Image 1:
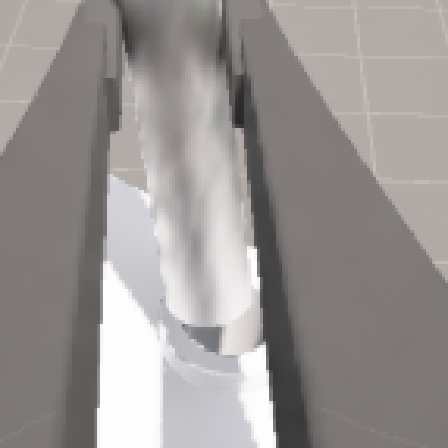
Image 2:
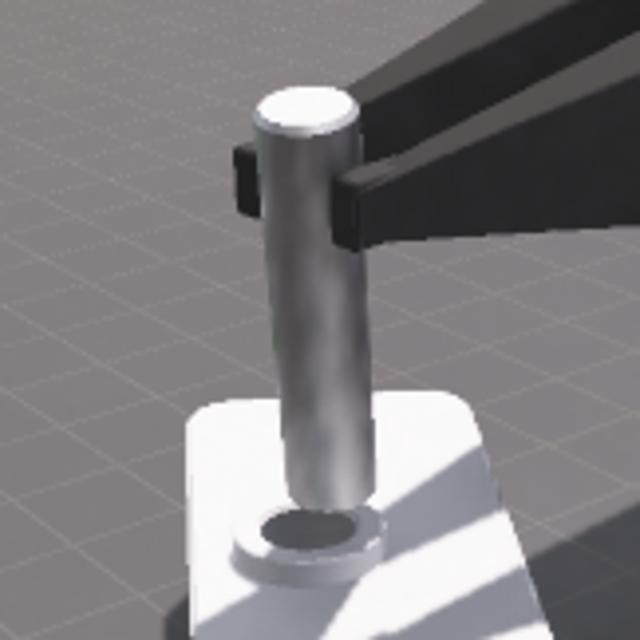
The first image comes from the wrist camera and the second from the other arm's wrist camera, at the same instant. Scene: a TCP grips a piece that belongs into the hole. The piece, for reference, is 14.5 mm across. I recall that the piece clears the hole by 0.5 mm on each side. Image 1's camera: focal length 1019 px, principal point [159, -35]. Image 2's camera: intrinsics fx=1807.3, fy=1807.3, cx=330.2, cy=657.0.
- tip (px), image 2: [332, 490]
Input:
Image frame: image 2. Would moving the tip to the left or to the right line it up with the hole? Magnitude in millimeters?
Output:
left, 4.1 mm
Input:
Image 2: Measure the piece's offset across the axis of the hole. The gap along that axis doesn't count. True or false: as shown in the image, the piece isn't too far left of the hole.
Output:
True
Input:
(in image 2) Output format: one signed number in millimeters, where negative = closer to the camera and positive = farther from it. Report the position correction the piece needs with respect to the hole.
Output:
1.1
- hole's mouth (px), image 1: [230, 313]
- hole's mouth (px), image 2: [307, 524]
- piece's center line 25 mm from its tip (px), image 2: [322, 353]
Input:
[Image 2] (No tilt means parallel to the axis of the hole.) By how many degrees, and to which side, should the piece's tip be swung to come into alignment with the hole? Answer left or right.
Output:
2 degrees, left
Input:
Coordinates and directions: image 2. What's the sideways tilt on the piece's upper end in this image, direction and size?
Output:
Left, 2°
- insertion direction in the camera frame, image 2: [0.03, 0.85, 0.53]
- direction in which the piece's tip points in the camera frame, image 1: [0.13, 0.91, 0.40]
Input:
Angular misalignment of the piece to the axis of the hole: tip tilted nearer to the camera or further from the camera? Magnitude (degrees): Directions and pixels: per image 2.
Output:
further, 9 deg
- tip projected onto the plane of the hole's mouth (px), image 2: [333, 527]
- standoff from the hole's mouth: 6.5 mm
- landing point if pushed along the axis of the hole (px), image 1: [210, 325]
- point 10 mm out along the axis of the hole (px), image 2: [305, 468]
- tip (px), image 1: [210, 299]
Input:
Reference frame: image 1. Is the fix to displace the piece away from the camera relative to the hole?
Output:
Yes
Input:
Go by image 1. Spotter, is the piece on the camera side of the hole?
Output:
Yes
